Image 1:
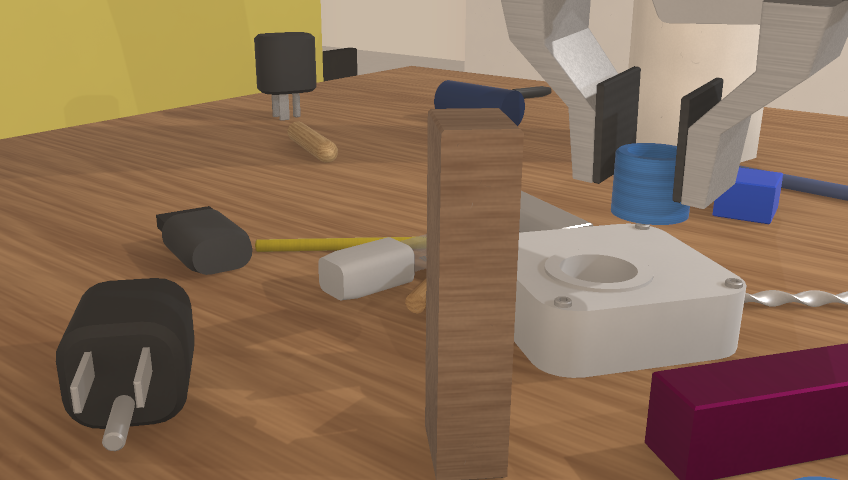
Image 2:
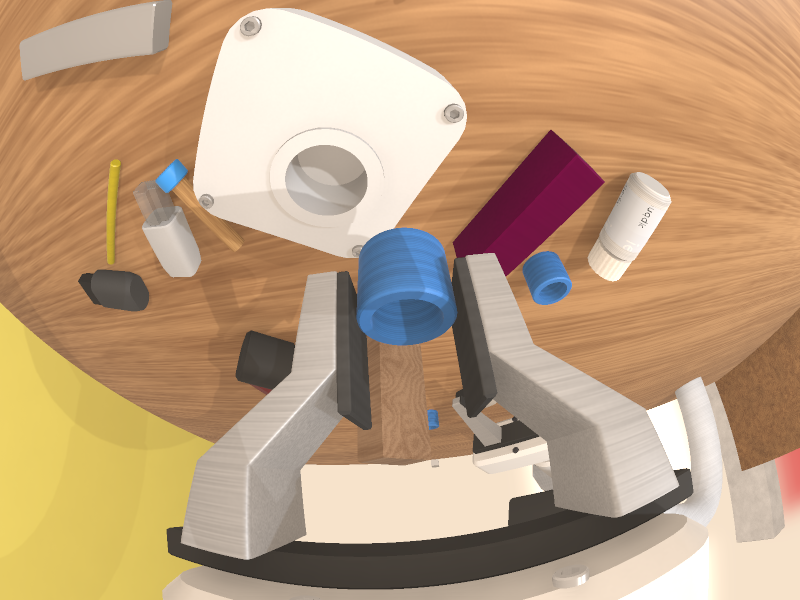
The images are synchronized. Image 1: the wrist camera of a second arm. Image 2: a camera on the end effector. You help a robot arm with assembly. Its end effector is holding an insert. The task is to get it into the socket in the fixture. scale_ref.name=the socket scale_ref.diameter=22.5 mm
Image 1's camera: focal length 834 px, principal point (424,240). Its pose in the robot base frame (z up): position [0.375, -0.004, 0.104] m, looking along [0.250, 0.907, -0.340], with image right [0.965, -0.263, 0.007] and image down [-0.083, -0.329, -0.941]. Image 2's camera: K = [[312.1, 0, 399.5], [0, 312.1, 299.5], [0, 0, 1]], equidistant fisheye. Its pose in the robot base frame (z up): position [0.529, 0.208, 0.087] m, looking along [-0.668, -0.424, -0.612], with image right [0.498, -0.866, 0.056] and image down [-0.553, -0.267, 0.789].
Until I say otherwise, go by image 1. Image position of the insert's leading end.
(649,212)
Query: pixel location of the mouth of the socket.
(598,268)
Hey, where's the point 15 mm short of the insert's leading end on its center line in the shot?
(655,156)
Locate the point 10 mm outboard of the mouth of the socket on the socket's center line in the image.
(601,235)
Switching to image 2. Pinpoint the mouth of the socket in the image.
(325,182)
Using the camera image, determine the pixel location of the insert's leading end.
(402,261)
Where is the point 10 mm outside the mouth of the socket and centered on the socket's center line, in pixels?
(320,203)
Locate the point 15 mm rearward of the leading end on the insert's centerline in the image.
(406,315)
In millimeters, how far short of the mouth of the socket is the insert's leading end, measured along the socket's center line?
23.2 mm
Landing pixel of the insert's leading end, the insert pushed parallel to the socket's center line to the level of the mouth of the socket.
(397,203)
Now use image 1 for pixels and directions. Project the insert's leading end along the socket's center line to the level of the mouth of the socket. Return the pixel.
(640,294)
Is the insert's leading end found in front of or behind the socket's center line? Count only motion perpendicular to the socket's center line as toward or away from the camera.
In front
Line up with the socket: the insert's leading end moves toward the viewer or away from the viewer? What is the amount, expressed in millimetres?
Away, 16.7 mm
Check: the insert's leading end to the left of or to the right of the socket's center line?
Right
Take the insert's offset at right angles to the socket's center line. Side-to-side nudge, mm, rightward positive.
-12.2 mm
